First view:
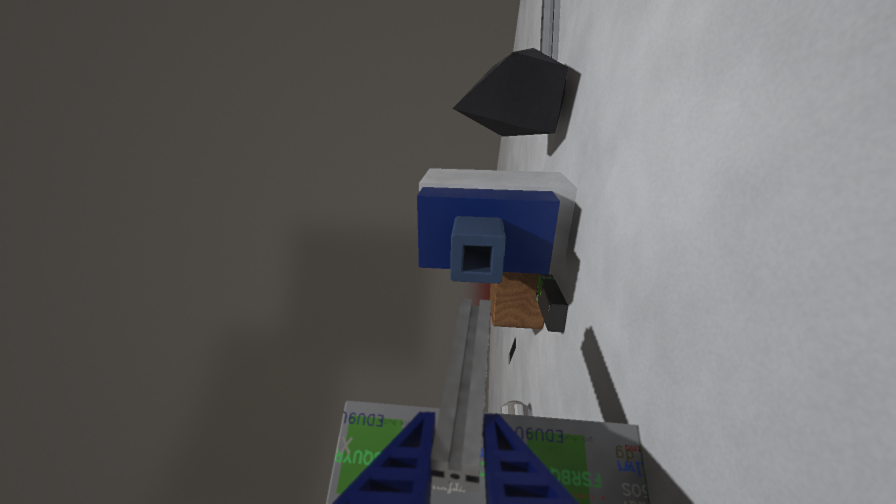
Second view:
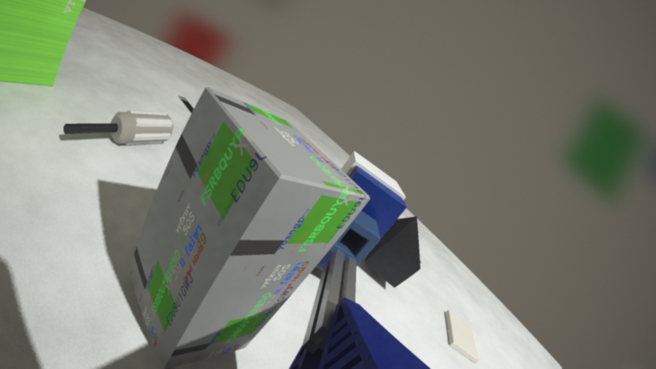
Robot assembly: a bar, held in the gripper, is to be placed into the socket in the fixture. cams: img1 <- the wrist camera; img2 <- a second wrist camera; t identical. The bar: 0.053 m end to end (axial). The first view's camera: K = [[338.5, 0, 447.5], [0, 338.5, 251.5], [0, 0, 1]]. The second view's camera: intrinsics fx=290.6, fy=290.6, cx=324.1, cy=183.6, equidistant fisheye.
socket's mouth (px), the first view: [477, 259]
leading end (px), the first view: [475, 310]
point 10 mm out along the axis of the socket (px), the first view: [476, 271]
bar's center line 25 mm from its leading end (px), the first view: [468, 368]
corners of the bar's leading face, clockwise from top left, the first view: [461, 298], [491, 300], [489, 323], [461, 320]
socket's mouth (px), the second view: [352, 243]
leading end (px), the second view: [340, 262]
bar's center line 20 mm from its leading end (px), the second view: [336, 285]
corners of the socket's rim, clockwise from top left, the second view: [350, 228], [368, 240], [354, 256], [336, 245]
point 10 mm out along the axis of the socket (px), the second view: [352, 252]
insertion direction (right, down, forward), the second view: [0.07, -0.27, 0.96]
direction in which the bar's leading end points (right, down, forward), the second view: [0.11, -0.17, 0.98]
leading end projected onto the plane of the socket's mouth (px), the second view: [341, 236]
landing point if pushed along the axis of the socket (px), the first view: [476, 274]
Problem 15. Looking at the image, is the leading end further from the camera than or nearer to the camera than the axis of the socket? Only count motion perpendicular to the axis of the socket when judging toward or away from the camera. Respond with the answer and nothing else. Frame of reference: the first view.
further
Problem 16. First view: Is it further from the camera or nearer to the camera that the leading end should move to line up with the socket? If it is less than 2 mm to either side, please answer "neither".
nearer
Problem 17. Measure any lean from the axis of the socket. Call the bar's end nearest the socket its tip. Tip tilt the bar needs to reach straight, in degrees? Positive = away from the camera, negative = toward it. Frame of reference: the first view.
+5°
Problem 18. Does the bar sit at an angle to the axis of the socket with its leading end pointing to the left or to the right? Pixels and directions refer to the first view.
right
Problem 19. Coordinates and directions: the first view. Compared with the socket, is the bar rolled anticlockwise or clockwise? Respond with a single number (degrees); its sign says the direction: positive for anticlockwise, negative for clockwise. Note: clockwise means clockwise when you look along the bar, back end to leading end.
1
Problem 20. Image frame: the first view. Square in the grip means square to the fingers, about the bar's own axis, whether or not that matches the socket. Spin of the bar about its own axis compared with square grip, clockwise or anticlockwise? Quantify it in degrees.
1 degree anticlockwise
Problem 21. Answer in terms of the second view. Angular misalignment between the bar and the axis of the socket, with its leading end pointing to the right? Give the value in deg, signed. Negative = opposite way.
2
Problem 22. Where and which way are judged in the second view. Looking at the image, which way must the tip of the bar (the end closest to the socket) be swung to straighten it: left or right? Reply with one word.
left
